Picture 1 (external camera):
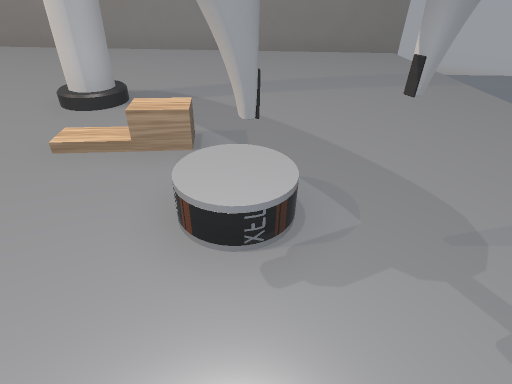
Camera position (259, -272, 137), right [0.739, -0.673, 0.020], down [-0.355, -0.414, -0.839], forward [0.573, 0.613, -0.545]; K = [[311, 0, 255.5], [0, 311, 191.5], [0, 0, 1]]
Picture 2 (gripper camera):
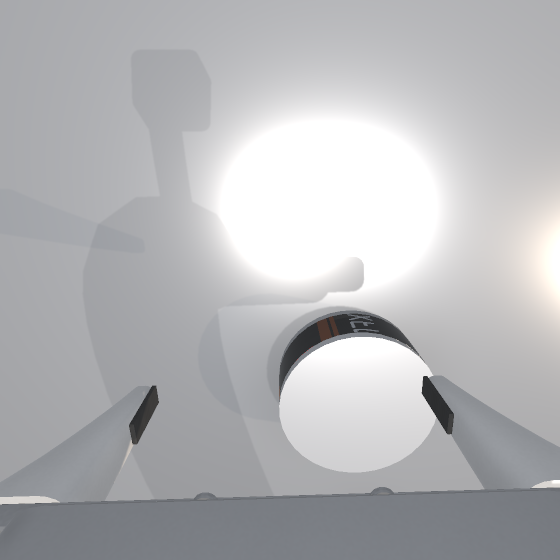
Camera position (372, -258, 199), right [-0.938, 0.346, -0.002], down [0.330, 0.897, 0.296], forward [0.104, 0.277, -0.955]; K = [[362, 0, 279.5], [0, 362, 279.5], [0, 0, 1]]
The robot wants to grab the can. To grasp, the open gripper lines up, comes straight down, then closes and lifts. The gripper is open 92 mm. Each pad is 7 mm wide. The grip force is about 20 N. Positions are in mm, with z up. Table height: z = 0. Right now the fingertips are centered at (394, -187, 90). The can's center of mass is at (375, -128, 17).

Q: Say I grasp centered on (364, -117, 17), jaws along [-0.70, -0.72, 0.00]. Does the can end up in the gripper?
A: Yes.
